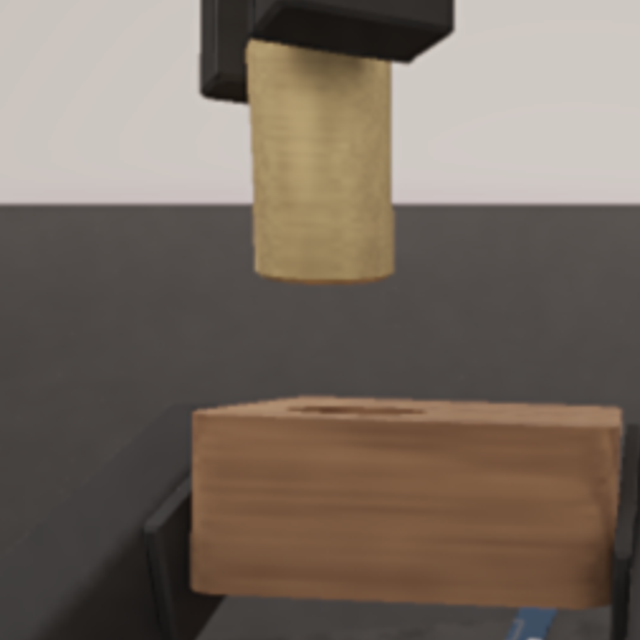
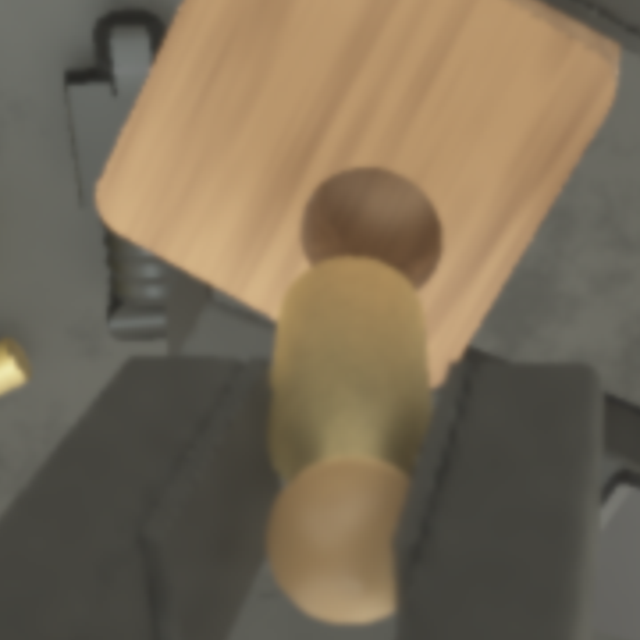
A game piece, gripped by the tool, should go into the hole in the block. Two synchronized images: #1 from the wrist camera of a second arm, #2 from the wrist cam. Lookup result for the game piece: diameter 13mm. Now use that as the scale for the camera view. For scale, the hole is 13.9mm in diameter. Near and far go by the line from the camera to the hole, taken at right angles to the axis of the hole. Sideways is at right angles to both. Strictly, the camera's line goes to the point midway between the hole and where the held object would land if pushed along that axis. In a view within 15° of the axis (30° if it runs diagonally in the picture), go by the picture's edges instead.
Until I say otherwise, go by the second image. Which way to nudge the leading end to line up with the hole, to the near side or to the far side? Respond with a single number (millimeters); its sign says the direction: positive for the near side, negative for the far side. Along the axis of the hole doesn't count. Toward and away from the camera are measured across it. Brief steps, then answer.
The second image: leading end at [351, 320], hole at [371, 236]
The first image: leading end at [325, 275], hole at [356, 410]
Let g be the gap along the axis, d the offset away from the second image's camera, and s the offset to the right in the second image
s ≈ 1.9 mm
In the second image it looks 7.4 mm out along the axis: 0.37 g + 0.93 d - 0.02 s = 7.4
In the first image it looks 13.0 mm out along the axis: 1.0 g + 0.01 d - 0.05 s = 13.0
Solving: g = 13.1 mm, d = 2.8 mm
Answer: 2.8
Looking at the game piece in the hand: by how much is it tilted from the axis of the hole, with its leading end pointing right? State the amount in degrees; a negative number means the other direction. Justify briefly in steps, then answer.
Leading end at [351, 320]
30 mm back along its center line: [351, 507]
If it were straight, that would be at [273, 477]
The difference has a component of 83.2 px right
At about 14.0 px/mm, that's 83.2 / 14.0 = 5.9 mm
Its tail end leans asin(5.9 / 30) = 11° that way, so its leading end points left
Answer: -11
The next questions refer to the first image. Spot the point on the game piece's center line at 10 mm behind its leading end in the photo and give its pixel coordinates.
[323, 169]
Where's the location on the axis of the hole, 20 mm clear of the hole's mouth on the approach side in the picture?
[360, 206]
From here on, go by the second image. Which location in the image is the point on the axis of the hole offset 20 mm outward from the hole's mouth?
[329, 313]
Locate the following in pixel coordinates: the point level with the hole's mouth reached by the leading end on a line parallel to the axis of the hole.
[377, 270]
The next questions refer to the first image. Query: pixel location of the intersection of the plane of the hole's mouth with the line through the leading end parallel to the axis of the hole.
[323, 410]
